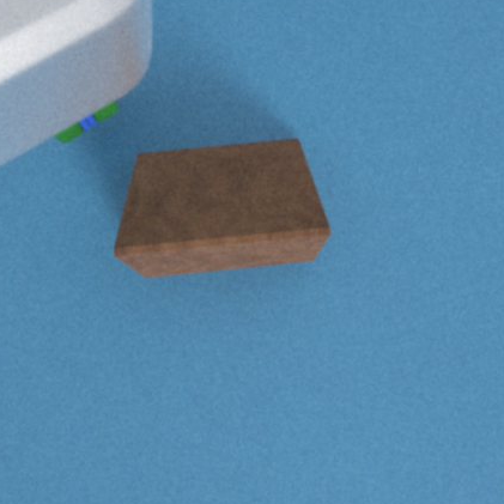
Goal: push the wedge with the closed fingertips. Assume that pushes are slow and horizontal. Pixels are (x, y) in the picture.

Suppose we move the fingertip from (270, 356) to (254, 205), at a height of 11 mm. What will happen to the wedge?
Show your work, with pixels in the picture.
In the picture, it goes mostly up.
The center of mass is at (223, 214). Projected to the push's height, it's at (224, 218).
The push's line passes right of the center of mass.
Pushing up, right of the center of mass, turns it counterclockwise.
Answer: It slides, and turns counterclockwise by about 30° (seen from above).
